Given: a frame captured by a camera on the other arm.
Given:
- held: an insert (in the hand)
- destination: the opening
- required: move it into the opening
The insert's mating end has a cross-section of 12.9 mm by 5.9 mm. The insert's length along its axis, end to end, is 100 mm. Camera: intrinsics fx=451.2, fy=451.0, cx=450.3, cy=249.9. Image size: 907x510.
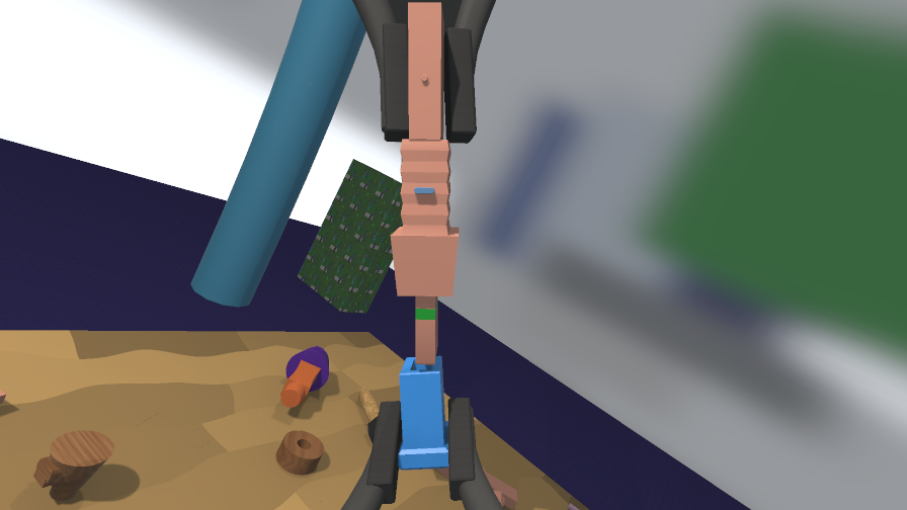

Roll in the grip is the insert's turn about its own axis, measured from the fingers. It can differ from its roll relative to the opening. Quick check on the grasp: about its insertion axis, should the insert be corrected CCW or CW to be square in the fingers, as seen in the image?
CCW
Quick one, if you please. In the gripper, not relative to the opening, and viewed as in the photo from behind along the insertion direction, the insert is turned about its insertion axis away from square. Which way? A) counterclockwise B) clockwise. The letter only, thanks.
B
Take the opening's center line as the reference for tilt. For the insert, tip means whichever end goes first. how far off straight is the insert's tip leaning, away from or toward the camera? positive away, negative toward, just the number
+9°
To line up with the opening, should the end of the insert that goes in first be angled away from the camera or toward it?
toward
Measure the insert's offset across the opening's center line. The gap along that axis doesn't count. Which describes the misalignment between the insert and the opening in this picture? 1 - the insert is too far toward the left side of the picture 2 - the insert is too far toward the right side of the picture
2
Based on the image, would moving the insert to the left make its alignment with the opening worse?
No
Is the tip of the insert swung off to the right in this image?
No.
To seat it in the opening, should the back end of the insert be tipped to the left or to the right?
left
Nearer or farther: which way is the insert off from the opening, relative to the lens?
Nearer
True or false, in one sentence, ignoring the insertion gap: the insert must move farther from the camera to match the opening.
True, it must move farther from the camera.
